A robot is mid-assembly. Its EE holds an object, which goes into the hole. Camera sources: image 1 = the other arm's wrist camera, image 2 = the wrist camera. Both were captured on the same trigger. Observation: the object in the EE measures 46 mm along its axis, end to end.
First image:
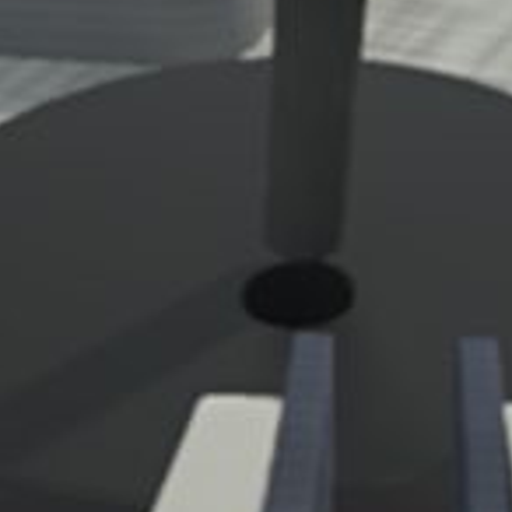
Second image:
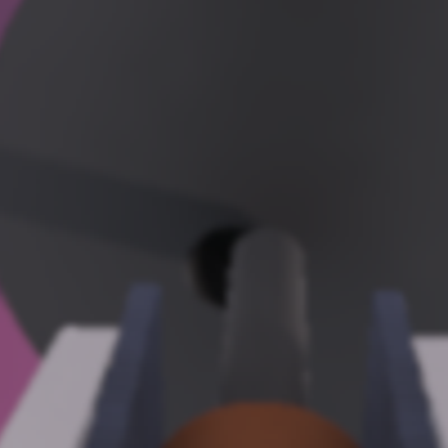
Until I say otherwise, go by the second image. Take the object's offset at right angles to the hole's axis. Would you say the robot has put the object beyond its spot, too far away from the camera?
No
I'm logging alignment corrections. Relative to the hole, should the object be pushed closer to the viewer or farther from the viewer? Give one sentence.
It should be pushed farther from the viewer.
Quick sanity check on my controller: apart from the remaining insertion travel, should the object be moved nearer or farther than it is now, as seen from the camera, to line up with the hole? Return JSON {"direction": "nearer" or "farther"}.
{"direction": "farther"}
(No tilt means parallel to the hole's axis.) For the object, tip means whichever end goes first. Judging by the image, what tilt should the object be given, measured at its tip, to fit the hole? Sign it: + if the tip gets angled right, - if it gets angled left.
3°
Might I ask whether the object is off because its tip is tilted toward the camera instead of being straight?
Yes
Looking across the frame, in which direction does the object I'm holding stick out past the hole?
To the right.
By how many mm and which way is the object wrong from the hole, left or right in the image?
3.3 mm right
